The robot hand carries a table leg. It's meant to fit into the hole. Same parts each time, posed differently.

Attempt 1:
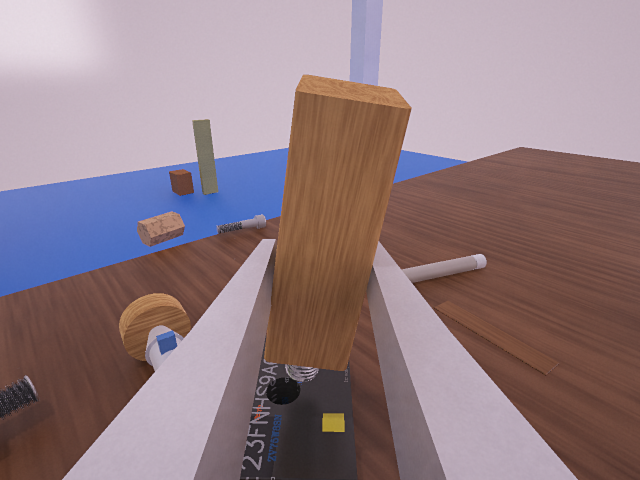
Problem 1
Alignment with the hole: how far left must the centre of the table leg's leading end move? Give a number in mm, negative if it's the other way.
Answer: 9

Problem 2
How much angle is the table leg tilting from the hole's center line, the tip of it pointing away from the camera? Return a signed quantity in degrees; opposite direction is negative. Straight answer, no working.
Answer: 8

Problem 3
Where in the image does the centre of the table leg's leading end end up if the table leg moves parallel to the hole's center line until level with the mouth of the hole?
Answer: (302, 389)

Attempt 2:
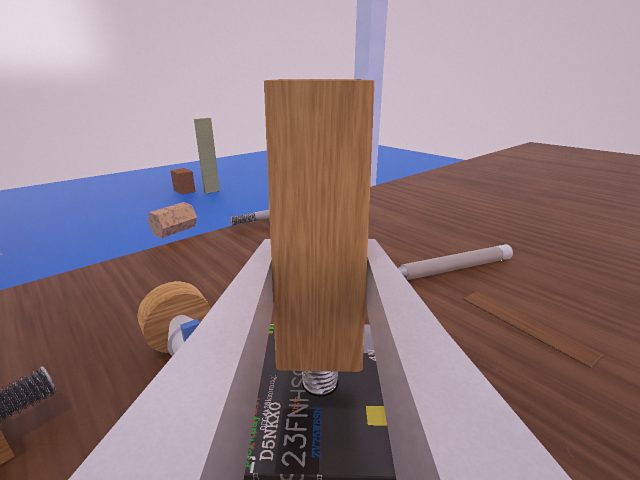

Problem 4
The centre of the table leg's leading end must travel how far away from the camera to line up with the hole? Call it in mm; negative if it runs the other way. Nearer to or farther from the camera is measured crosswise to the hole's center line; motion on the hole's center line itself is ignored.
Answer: 0

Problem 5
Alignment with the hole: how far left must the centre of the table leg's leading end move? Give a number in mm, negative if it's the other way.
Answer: 0

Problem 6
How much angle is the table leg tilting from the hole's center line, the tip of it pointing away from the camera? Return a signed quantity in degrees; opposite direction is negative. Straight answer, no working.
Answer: 0

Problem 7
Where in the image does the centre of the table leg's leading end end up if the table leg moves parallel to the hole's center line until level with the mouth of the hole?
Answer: (320, 381)

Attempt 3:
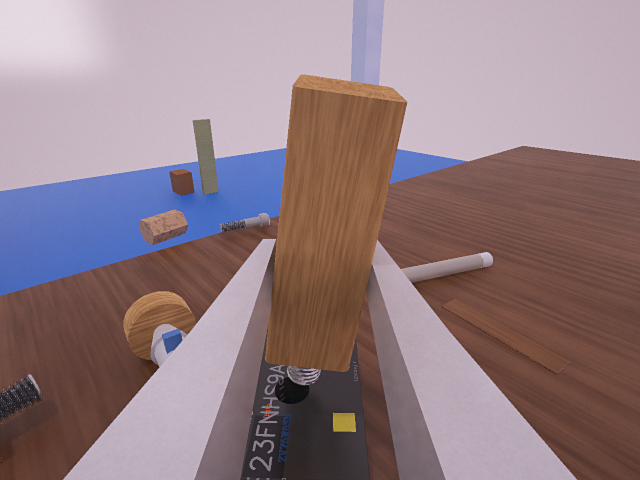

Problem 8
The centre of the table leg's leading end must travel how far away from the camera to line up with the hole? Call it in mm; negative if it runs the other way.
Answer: 0

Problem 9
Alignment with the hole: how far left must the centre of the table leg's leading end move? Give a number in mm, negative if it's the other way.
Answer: 6

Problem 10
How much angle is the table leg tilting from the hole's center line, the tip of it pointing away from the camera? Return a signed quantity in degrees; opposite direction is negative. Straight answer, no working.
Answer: 6

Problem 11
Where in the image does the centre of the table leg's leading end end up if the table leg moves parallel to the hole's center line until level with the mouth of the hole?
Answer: (304, 388)
